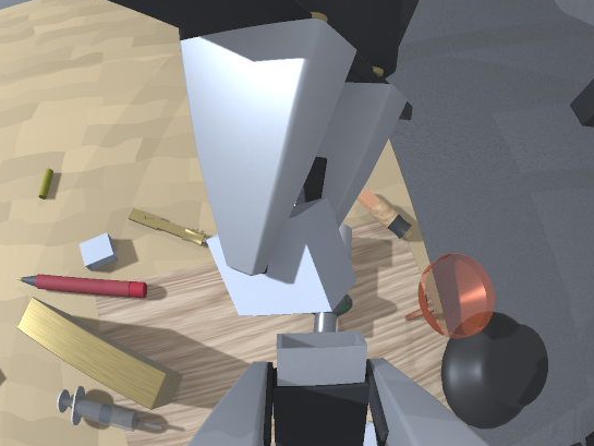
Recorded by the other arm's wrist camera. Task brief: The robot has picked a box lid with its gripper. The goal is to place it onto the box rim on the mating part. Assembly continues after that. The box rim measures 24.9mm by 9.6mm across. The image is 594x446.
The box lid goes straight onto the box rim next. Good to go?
Not yet. Tilt the box lid's tail end 20.0° right and 2.3° farther from the camera, pivoting on its leading end. Roll it 35.2° counterclockwise, as seen from its tail end. Shift the box lid 7 mm right. Then push it straight on.
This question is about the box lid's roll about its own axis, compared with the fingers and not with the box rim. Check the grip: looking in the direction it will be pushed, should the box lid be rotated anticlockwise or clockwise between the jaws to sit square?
It should be rotated anticlockwise between the jaws.
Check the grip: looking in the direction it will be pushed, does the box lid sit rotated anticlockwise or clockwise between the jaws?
It sits rotated clockwise between the jaws.
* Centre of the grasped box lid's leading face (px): [296, 300]
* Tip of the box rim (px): [320, 339]
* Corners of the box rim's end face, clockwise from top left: [276, 333], [360, 330], [367, 345], [276, 348]
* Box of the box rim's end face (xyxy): [276, 330, 367, 348]
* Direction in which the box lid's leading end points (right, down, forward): [0.35, 0.93, 0.13]
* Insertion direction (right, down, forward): [0.01, 0.99, 0.12]
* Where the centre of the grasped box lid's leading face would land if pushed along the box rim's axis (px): [296, 340]
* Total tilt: 20.1°
